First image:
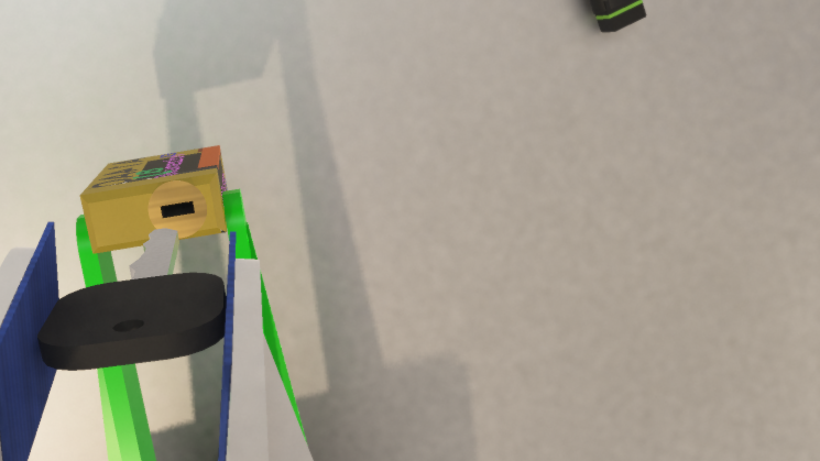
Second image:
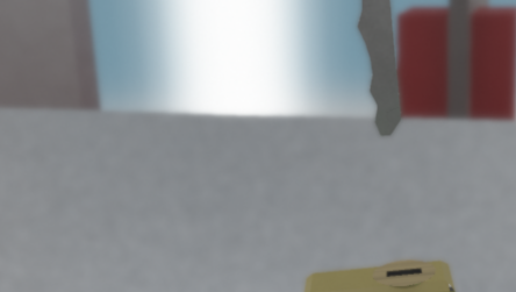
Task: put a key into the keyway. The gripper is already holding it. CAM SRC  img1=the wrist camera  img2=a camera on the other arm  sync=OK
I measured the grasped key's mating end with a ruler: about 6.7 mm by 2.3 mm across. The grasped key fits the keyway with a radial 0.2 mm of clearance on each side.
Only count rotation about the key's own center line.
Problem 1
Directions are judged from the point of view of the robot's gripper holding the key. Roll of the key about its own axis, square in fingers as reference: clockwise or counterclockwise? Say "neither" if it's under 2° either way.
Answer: Counterclockwise
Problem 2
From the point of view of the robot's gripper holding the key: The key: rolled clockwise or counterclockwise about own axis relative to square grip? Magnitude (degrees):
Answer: Counterclockwise, 11°
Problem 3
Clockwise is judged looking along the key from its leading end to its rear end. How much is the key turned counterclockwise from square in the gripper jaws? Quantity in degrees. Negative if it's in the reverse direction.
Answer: -11
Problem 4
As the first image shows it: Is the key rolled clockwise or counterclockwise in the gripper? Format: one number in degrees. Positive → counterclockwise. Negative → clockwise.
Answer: 11
